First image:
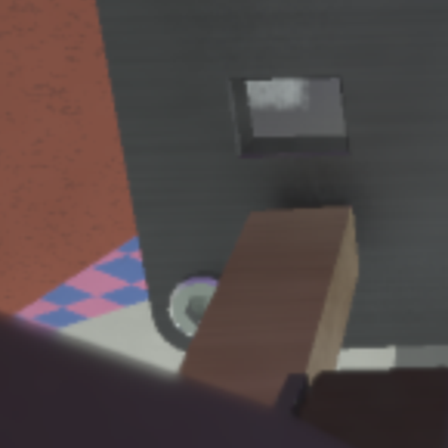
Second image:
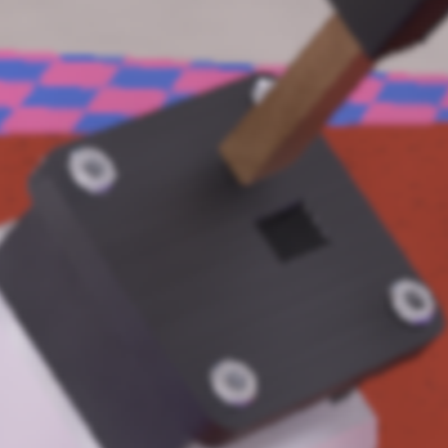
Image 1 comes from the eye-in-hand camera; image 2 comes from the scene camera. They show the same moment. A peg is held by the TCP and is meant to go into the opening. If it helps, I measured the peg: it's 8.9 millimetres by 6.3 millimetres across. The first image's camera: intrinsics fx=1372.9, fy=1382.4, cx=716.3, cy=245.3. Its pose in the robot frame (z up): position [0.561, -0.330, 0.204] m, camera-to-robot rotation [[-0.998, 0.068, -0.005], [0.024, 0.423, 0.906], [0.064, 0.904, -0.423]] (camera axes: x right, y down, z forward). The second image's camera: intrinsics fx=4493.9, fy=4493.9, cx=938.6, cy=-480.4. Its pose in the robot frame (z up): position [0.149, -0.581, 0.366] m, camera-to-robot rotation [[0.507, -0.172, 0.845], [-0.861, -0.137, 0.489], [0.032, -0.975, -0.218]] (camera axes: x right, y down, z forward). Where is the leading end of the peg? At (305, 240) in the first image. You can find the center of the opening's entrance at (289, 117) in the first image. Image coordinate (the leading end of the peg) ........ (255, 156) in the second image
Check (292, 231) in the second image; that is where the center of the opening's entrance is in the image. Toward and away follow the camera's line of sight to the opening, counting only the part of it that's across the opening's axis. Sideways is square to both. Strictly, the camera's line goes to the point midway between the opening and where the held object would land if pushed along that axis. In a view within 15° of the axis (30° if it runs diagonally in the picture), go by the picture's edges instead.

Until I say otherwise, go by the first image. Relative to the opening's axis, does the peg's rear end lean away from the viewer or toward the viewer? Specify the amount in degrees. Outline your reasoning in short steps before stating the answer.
Leading end at (305, 240)
20 mm back along its center line: (272, 337)
If it were straight, that would be at (256, 338)
The difference has a component of 8.5 px toward the viewer
At about 11.53 px/mm, that's 8.5 / 11.53 = 0.7 mm
Its rear end leans asin(0.7 / 20) = 2° that way, so its leading end points away from the viewer
Answer: 2 deg toward
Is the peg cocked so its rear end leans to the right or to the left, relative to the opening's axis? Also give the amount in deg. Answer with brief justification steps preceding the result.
Leading end at (305, 240)
20 mm back along its center line: (272, 337)
If it were straight, that would be at (256, 338)
The difference has a component of 13.6 px to the right
At about 13.25 px/mm, that's 13.6 / 13.25 = 1.0 mm
Its rear end leans asin(1.0 / 20) = 3° that way, so its leading end points to the left
Answer: 3 deg right
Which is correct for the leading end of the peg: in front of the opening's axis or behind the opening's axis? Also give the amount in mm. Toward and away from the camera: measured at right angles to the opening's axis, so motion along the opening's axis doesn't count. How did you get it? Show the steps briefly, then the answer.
The first image: leading end at (305, 240), opening at (289, 117)
The second image: leading end at (255, 156), opening at (292, 231)
Let g be the gap along the axis, d the offset away from the first image's camera, and s the offset to the right in the first image
s ≈ 6.7 mm
In the first image it looks 8.6 mm out along the axis: 0.36 g + 0.93 d - 0.07 s = 8.6
In the second image it looks 3.9 mm out along the axis: 0.72 g + 0.55 d - 0.43 s = 3.9
Solving: g = 2.8 mm, d = 8.7 mm
Answer: 8.7 mm behind
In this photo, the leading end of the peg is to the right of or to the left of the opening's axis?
Right
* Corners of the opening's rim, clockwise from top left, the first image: (230, 82), (338, 79), (346, 152), (240, 155)
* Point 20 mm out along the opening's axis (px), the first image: (236, 195)
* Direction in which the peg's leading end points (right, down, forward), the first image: [-0.15, -0.38, 0.91]
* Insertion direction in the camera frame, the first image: [-0.08, -0.38, 0.92]
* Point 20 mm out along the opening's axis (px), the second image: (367, 150)
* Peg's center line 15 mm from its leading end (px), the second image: (306, 97)
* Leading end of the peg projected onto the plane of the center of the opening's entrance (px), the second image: (244, 168)
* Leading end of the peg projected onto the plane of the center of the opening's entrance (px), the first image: (311, 229)
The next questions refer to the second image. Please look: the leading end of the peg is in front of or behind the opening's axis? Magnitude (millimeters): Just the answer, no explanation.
2.8 mm behind
